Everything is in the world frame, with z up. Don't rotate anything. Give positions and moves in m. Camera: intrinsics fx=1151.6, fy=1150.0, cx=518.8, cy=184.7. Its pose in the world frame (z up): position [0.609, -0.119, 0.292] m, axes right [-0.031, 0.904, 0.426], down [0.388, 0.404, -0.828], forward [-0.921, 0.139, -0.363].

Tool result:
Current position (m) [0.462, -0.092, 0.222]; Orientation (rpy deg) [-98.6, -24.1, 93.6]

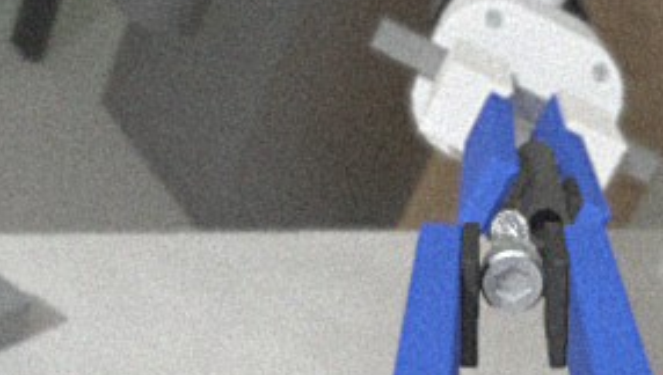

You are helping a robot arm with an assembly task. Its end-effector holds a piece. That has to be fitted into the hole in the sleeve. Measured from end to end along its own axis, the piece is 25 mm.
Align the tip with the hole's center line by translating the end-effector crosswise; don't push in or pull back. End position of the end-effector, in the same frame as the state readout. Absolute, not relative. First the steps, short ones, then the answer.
Now at [0.462, -0.092, 0.222]
Move by [0.000, 0.009, -0.003]
x: 0.462 + 0.000 = 0.462
y: -0.092 + 0.009 = -0.083
z: 0.222 - 0.003 = 0.219
Answer: [0.462, -0.083, 0.219]
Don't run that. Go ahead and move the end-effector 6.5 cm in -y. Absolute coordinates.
[0.462, -0.157, 0.222]
